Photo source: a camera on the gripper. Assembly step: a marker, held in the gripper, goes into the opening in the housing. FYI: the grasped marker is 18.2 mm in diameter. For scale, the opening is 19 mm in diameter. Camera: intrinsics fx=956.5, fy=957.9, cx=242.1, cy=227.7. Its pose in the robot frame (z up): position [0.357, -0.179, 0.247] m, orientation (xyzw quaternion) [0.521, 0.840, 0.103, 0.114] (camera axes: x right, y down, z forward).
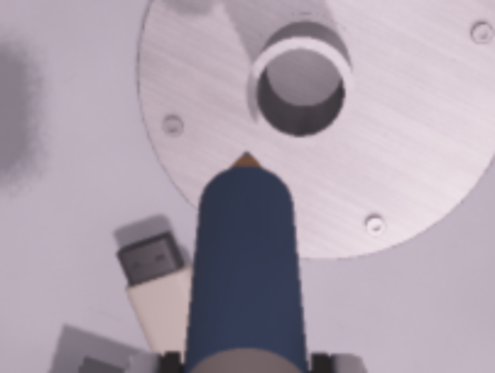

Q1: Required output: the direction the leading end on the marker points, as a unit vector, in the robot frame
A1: [-0.15, -0.16, -0.98]
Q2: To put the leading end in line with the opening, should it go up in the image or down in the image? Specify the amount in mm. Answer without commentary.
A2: up, 13 mm
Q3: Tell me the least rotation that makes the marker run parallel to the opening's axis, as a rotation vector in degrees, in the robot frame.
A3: [9, -9, 0]
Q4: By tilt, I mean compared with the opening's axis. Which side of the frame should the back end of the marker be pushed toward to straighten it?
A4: Left
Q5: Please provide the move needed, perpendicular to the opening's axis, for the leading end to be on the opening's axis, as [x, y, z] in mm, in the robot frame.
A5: [-16.1, 4.6, 0.0]
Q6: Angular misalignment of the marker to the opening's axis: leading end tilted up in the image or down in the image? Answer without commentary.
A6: up
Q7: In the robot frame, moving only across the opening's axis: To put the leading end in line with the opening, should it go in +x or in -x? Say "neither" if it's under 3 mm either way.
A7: -x
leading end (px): (246, 155)
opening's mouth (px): (300, 93)
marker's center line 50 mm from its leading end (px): (246, 279)
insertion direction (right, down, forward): [0.08, -0.29, 0.95]
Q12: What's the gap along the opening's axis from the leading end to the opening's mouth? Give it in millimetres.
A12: Can't tell exactly when looking along the axis: probably 0 to 21 mm. A look from the side would help.
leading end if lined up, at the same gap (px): (299, 97)
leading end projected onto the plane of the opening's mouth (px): (248, 150)
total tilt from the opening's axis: 12.7°
